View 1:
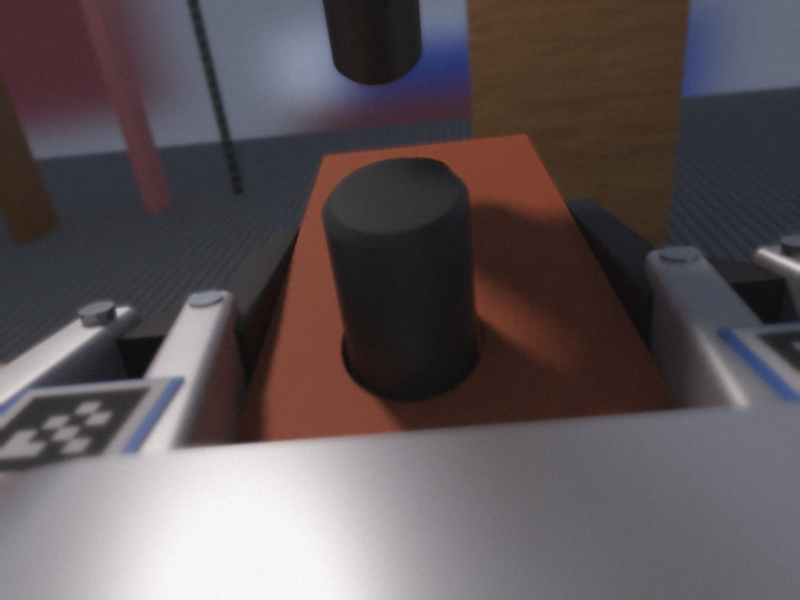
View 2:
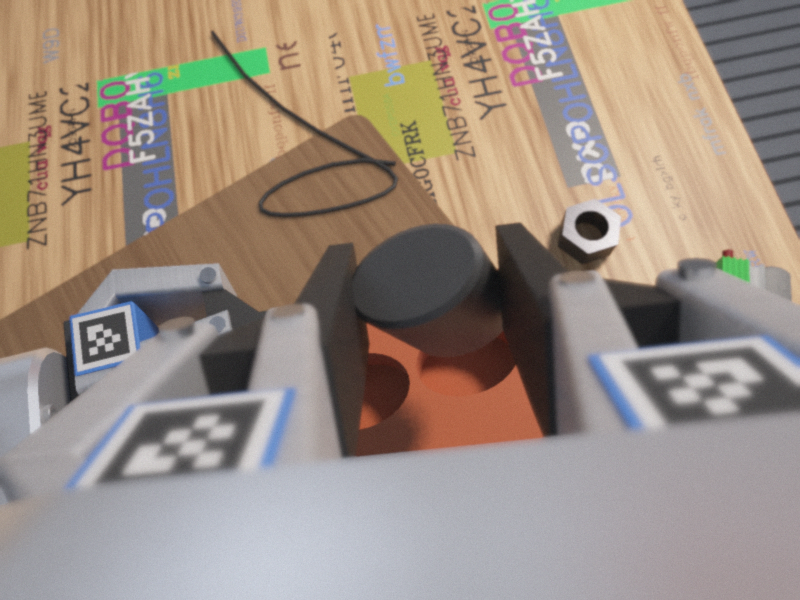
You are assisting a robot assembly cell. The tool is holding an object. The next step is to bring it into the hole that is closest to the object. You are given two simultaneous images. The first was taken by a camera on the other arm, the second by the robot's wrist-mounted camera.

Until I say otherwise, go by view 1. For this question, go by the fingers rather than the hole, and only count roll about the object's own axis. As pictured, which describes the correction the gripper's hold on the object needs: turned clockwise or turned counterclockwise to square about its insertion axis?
It needs to be turned clockwise.
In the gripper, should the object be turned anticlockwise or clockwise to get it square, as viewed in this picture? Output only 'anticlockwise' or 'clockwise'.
clockwise
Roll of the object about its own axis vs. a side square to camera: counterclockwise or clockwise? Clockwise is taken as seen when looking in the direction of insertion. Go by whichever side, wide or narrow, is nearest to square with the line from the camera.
Clockwise
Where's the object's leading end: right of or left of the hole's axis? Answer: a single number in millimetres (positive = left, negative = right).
3
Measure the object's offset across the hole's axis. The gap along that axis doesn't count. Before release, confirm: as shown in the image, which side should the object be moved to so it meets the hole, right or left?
Right
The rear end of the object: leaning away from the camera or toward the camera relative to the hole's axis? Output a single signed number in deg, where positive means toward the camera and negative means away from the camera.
14
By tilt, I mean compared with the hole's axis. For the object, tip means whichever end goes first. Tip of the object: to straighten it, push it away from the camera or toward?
Toward
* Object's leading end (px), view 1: (378, 57)
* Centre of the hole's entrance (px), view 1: (408, 178)
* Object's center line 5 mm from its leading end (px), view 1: (375, 32)
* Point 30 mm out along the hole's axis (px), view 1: (392, 33)
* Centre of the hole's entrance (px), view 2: (467, 357)
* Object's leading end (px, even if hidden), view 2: (460, 316)
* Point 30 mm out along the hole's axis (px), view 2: (465, 324)
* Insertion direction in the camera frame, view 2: [0.11, 0.33, 0.94]
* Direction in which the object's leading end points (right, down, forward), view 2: [0.34, 0.23, 0.91]
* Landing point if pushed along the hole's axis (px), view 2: (462, 345)
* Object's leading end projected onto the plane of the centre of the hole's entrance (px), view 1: (393, 180)
